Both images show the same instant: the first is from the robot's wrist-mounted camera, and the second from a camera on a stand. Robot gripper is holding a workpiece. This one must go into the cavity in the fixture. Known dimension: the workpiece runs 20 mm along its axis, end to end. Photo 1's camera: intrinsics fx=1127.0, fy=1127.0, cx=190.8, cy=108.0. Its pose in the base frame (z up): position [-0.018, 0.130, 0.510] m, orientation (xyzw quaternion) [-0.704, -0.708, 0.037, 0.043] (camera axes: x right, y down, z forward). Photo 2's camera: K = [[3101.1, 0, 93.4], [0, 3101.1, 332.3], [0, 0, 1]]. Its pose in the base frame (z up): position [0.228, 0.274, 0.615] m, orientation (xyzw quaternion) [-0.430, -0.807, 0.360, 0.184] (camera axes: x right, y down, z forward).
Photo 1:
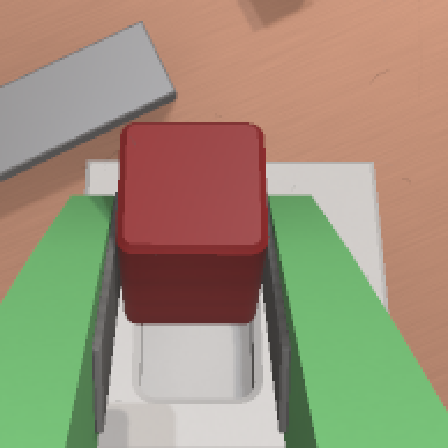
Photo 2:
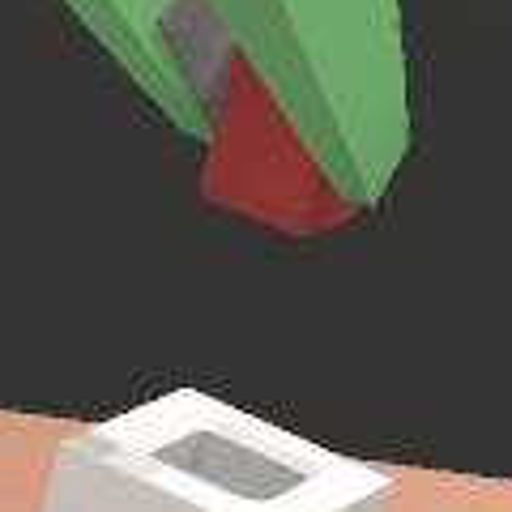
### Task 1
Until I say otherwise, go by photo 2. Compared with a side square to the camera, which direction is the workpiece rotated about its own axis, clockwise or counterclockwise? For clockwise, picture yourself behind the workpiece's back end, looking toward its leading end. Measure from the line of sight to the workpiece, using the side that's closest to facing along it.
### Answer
Clockwise

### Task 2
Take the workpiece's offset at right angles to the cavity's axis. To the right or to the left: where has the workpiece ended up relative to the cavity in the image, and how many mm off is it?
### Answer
To the left, 2.5 mm

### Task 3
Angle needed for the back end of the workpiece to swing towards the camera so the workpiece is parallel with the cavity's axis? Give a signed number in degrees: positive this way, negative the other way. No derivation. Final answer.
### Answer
0

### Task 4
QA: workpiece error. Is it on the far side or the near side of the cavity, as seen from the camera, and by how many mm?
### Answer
Near side, 2.5 mm

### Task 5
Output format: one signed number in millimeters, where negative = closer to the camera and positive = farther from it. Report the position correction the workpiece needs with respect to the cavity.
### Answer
2.5
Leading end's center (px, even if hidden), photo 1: (190, 265)
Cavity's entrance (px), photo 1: (197, 339)
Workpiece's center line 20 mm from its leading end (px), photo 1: (192, 184)
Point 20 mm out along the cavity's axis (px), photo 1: (199, 284)
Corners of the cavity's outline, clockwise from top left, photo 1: (141, 286), (252, 287), (255, 395), (139, 395)
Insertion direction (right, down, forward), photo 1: [-0.01, 0.52, 0.85]
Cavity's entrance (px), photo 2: (229, 459)
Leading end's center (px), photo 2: (276, 207)
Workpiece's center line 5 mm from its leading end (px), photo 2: (286, 168)
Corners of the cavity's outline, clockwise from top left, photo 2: (142, 448), (206, 419), (315, 469), (254, 500)
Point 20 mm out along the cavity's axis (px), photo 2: (270, 310)
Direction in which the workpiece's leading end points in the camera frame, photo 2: [-0.23, 0.91, 0.36]
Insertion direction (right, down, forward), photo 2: [-0.23, 0.91, 0.35]
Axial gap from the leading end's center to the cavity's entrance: 33.5 mm
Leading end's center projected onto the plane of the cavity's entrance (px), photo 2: (207, 461)
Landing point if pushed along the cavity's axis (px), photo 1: (188, 362)
